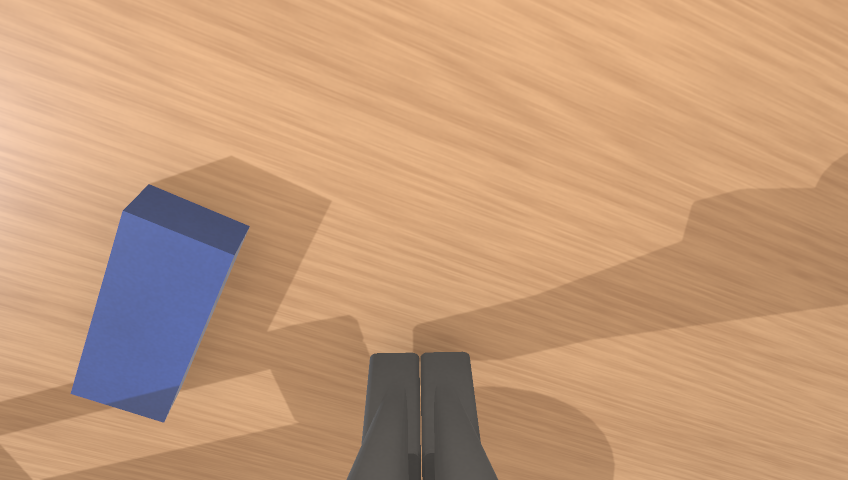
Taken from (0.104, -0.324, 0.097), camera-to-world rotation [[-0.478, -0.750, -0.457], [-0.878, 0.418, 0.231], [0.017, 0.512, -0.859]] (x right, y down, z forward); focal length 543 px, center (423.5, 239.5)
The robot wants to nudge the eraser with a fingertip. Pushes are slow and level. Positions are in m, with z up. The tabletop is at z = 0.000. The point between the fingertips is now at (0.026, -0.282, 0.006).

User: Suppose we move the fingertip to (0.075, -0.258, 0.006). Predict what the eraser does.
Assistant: It slides, and turns counterclockwise by about 35° (seen from above).

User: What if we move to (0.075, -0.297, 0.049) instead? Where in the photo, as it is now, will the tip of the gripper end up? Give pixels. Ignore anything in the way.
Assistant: (327, 316)
